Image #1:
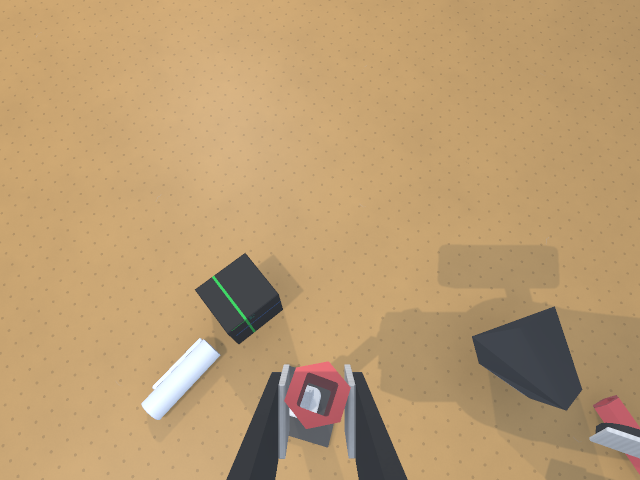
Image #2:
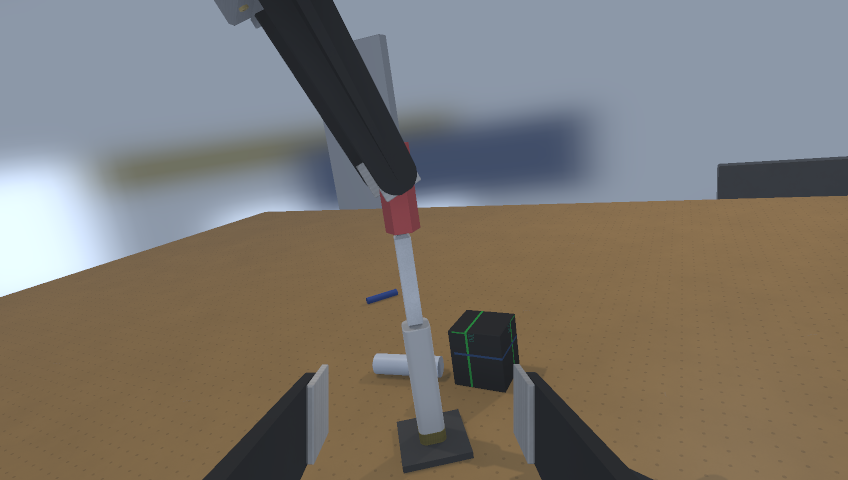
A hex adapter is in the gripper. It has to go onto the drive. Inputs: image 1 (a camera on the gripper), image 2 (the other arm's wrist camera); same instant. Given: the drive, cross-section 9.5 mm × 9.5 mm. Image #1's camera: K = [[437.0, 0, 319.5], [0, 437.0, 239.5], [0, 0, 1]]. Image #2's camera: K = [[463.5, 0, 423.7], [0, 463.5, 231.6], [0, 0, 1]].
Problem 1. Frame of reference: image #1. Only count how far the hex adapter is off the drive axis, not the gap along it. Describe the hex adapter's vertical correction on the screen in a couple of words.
Move it up
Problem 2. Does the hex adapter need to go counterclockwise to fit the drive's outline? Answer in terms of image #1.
Yes
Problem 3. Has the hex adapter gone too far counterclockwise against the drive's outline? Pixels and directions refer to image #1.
No
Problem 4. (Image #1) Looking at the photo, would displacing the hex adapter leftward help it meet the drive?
Yes
